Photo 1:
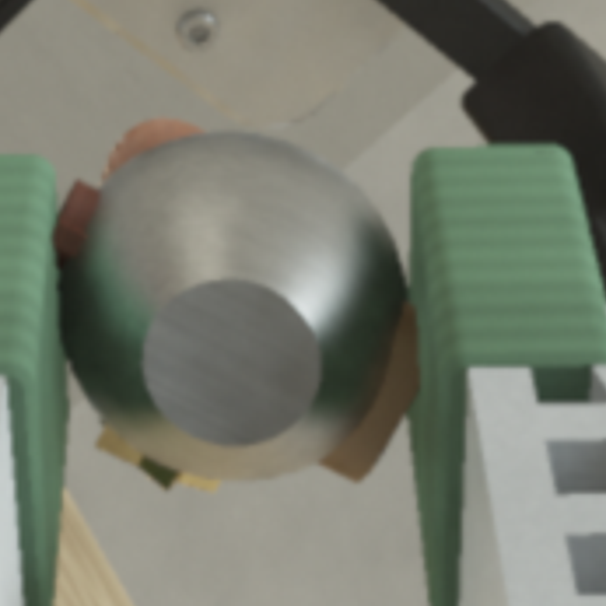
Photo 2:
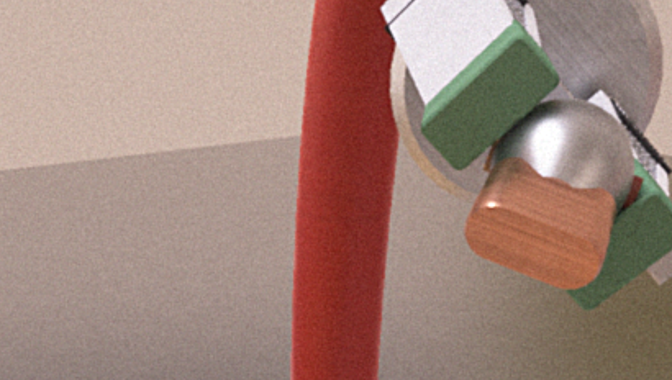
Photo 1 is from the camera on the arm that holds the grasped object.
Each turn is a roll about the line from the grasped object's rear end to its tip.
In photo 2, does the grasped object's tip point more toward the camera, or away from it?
Toward
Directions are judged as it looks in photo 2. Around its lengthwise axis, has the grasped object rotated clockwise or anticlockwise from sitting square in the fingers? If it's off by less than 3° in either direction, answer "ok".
Anticlockwise
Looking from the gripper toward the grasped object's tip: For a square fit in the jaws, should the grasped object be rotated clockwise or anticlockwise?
Anticlockwise
